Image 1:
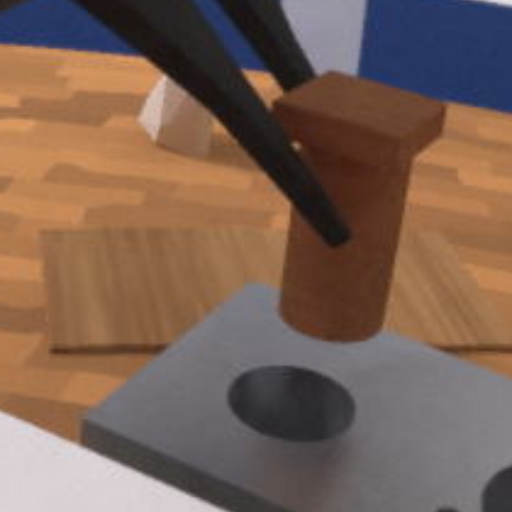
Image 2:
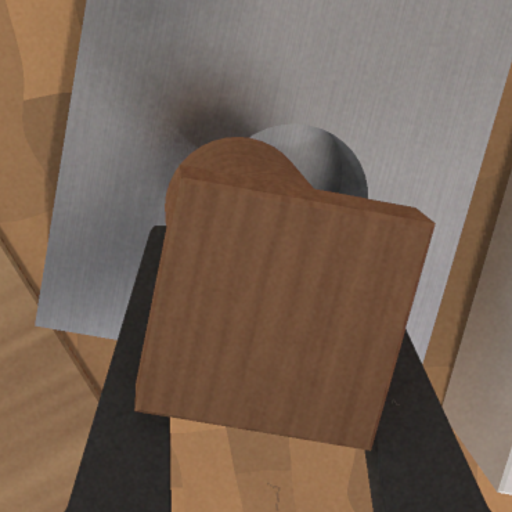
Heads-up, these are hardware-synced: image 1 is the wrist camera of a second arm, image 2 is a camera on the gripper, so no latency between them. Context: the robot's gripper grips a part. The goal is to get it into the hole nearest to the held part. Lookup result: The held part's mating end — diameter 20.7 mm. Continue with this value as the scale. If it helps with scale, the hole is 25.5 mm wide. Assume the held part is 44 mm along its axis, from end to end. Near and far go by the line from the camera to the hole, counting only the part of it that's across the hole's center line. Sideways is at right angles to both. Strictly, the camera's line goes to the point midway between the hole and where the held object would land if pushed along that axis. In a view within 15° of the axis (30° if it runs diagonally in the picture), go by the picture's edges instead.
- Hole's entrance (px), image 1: (292, 402)
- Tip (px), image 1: (330, 314)
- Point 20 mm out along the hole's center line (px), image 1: (306, 313)
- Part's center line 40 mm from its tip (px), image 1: (360, 121)
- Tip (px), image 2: (235, 207)
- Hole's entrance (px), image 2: (290, 201)
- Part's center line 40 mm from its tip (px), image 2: (274, 306)
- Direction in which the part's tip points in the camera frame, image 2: [0.00, -0.26, 0.96]
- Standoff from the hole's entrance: 15.1 mm
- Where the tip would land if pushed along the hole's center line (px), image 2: (226, 184)
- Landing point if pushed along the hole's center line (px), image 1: (319, 378)
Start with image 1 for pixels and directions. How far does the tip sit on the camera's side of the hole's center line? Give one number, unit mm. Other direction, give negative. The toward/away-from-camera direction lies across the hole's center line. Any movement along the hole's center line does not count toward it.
-9.9
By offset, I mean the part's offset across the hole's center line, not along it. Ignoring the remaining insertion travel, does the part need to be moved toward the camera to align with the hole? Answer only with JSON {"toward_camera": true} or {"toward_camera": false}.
{"toward_camera": true}
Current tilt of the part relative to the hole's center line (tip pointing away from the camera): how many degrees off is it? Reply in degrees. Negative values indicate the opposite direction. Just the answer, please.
0.0
